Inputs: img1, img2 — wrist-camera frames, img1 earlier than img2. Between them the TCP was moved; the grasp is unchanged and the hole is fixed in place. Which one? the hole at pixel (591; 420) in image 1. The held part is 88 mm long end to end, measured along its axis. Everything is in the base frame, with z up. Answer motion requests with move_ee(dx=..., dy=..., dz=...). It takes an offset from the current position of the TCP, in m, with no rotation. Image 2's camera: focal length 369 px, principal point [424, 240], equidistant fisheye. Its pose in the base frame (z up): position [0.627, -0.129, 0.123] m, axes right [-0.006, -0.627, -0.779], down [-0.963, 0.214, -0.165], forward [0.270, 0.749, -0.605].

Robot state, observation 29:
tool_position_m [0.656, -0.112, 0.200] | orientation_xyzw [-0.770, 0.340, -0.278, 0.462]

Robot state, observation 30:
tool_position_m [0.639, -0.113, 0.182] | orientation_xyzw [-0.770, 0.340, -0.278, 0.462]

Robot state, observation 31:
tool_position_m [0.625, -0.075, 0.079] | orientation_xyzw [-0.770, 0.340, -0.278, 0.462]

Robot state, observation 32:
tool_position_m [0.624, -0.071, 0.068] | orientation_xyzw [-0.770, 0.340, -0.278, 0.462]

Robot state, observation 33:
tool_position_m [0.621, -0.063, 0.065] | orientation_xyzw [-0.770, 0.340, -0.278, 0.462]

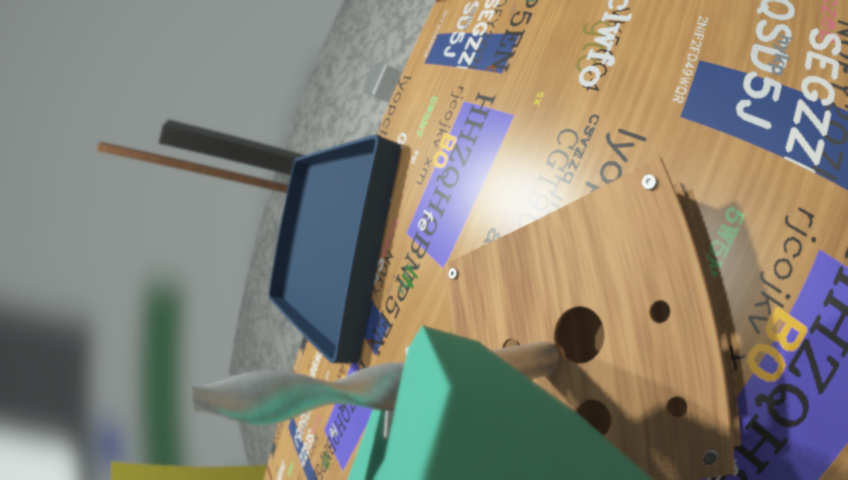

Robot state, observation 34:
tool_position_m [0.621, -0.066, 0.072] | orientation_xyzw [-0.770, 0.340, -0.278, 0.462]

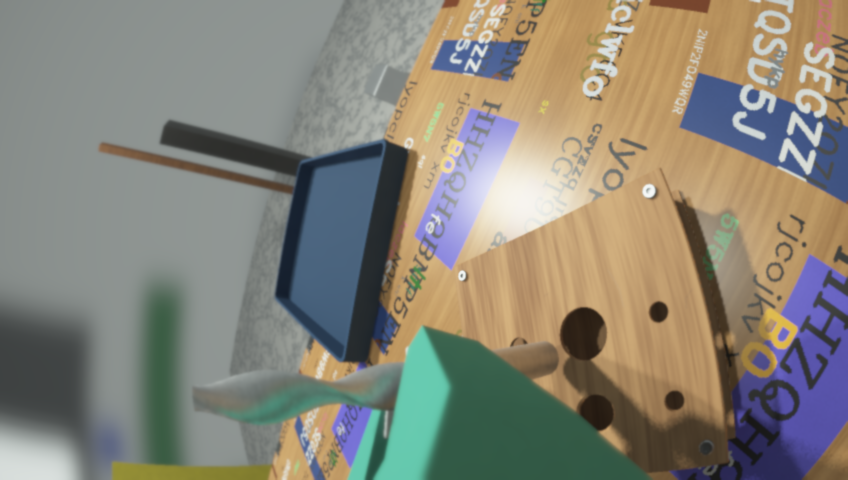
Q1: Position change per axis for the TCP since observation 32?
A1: [-0.003, 0.005, 0.004]
